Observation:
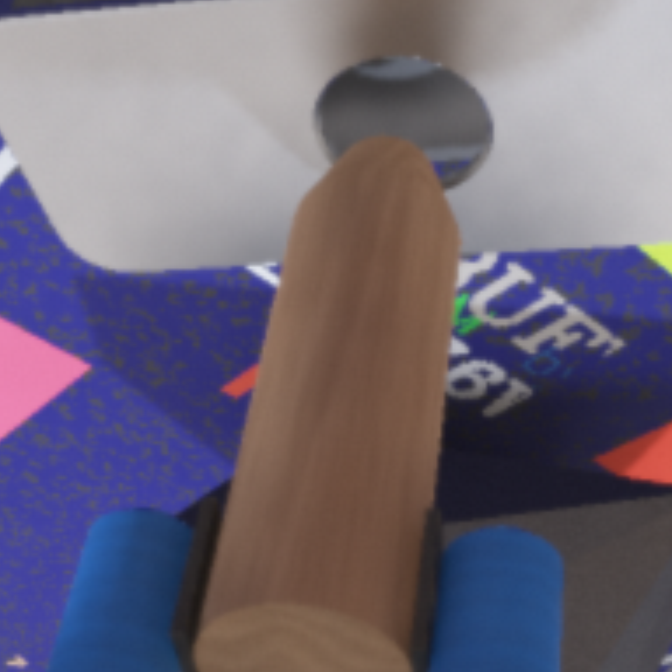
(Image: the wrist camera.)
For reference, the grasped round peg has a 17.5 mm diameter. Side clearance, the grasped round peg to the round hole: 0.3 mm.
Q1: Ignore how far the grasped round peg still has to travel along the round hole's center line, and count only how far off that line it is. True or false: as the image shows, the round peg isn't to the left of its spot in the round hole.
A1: False
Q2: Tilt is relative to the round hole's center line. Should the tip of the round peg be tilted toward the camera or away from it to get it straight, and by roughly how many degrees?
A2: Toward the camera, 10°
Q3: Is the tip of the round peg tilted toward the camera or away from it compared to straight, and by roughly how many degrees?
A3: Away from the camera, 10°
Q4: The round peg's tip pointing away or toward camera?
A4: away
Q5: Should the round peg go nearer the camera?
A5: Yes
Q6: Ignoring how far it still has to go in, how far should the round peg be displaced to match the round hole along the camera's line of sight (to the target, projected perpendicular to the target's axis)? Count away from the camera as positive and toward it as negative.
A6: -3.3 mm
